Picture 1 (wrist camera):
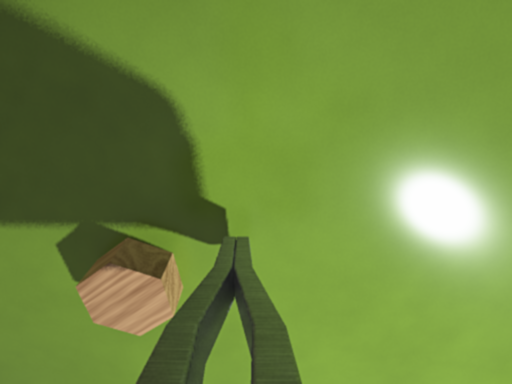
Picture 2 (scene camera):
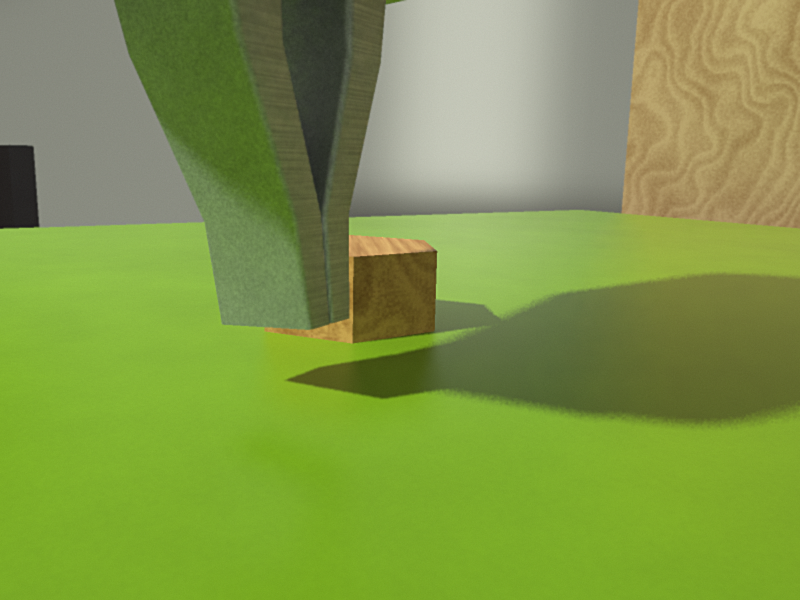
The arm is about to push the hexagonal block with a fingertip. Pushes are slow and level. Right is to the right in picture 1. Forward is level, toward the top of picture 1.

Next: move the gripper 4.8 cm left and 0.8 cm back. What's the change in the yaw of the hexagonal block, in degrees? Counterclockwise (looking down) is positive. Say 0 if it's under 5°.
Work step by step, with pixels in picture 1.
The push goes from (237, 253) to (135, 267).
In picture 1, it goes mostly left.
The center of mass is at (134, 287). Projected to the push's height, it's at (131, 291).
The push's line passes above the center of mass.
Pushing left, above the center of mass, turns it counterclockwise.
Answer: 18
